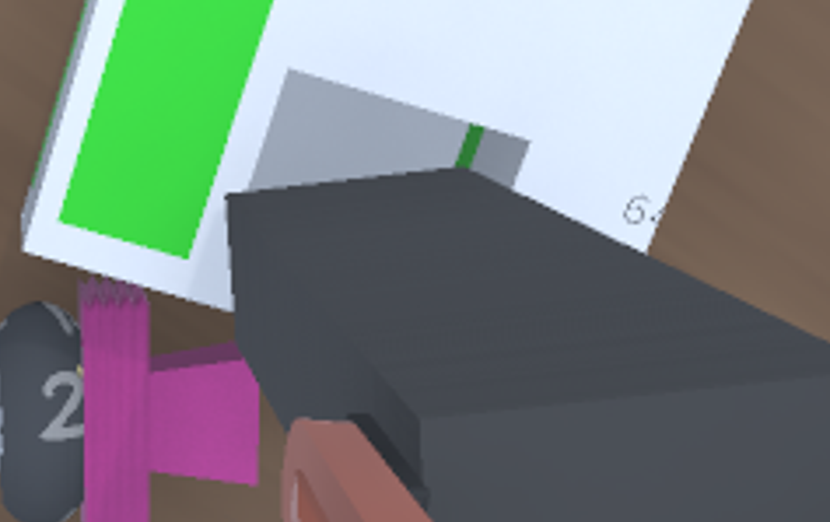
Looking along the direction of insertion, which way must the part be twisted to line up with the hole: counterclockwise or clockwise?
clockwise
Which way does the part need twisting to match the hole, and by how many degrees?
Clockwise, 22.9°
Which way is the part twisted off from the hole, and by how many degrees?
Counterclockwise, 22.9°
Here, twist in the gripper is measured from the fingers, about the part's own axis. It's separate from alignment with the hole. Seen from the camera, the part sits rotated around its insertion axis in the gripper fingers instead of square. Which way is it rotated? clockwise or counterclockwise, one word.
counterclockwise
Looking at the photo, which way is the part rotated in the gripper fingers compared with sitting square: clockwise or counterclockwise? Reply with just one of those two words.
counterclockwise
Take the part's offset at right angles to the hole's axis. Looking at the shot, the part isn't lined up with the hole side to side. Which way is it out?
Left
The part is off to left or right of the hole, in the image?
Left
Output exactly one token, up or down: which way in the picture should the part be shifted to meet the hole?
up
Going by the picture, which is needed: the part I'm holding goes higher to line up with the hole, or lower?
higher
